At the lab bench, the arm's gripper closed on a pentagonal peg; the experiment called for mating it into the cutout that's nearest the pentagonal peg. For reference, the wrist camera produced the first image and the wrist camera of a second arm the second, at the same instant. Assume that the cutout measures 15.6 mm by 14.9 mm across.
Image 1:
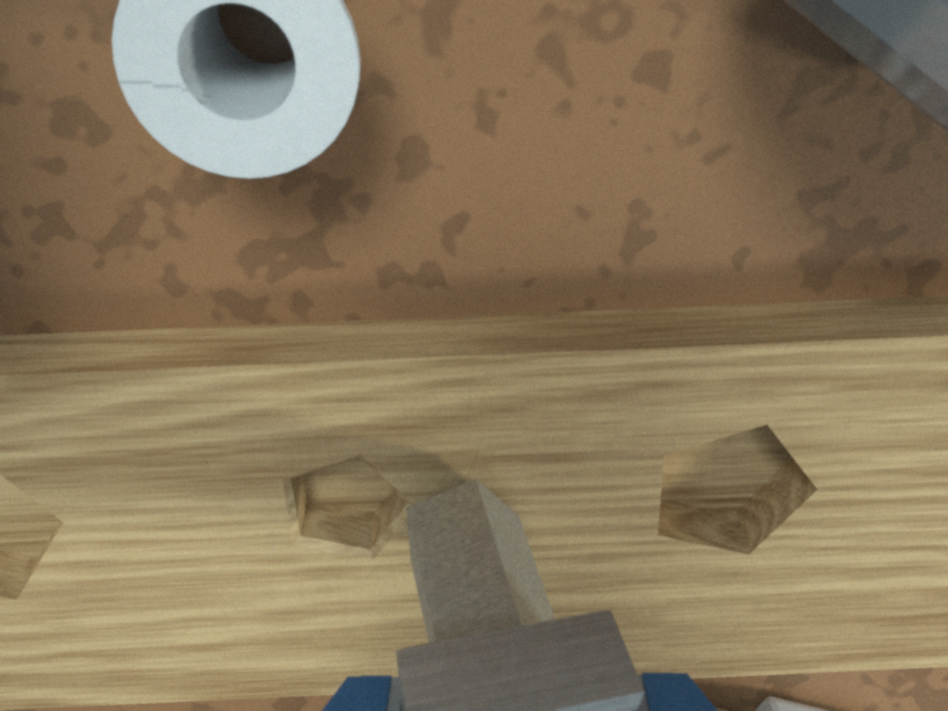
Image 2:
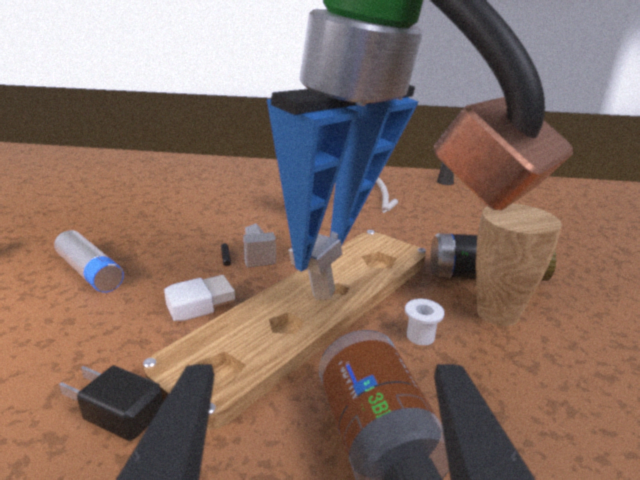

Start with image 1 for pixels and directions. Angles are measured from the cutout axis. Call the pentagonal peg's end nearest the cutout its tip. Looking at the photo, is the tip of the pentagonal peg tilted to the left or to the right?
To the left.
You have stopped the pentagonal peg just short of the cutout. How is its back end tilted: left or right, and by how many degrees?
Right, 11°
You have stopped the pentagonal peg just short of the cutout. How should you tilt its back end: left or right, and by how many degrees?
Left, 11°
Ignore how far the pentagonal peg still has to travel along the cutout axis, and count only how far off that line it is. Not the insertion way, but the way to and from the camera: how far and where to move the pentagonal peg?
1.2 mm farther from the camera
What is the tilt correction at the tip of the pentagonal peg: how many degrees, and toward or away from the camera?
4° away from the camera
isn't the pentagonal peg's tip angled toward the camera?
yes
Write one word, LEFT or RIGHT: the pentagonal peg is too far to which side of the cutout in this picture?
RIGHT
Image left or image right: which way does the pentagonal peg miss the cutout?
Image right
